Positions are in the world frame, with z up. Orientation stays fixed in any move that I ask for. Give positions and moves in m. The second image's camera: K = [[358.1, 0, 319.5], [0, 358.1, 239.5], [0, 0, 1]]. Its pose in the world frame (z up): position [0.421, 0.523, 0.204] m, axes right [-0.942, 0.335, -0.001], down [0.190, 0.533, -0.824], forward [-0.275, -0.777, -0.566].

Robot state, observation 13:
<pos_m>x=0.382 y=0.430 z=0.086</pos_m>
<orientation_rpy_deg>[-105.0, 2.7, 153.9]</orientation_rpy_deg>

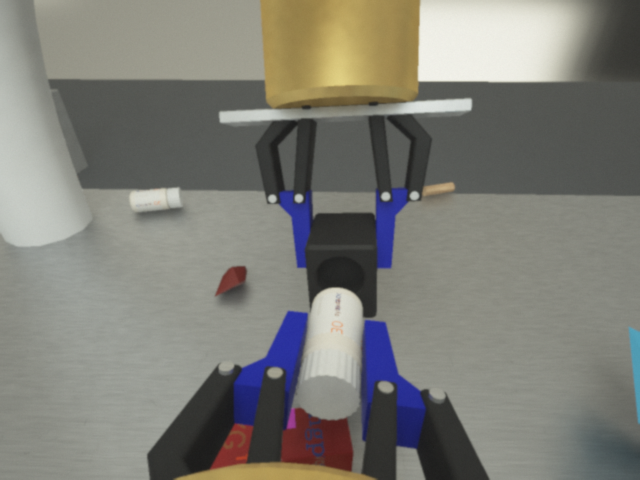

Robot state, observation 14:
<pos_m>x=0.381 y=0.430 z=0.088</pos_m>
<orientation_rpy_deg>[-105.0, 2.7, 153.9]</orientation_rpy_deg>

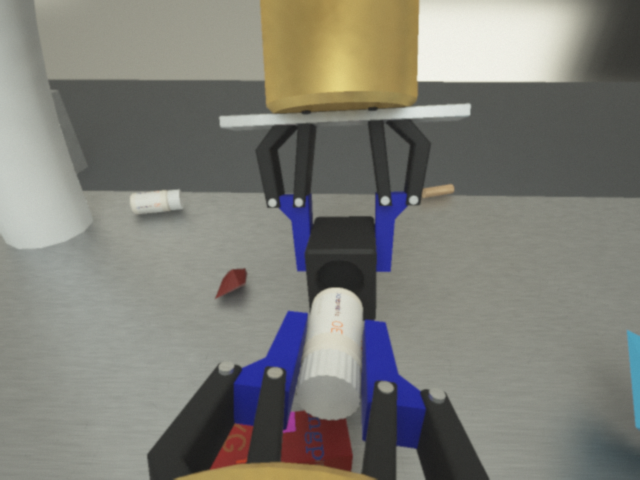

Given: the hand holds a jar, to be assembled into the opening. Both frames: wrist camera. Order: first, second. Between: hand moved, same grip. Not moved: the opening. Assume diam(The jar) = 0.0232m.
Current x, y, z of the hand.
x=0.381 y=0.430 z=0.088

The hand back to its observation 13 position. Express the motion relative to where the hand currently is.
x=0.001 y=0.000 z=-0.002

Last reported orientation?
[-105.0, 2.7, 153.9]

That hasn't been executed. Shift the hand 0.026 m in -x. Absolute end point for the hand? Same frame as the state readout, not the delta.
x=0.355 y=0.430 z=0.088
